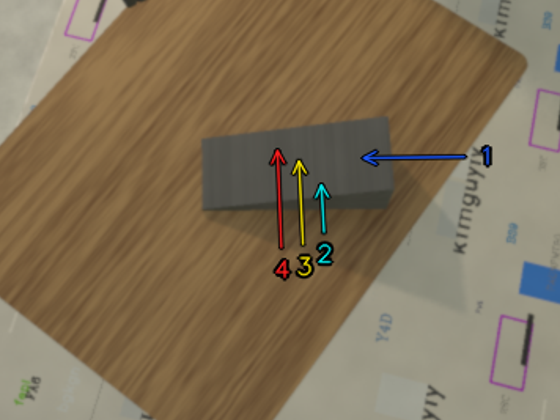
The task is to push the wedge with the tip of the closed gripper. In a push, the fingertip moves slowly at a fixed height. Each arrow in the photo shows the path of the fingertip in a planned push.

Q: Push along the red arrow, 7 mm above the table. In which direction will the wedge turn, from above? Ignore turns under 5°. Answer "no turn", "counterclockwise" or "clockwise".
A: clockwise
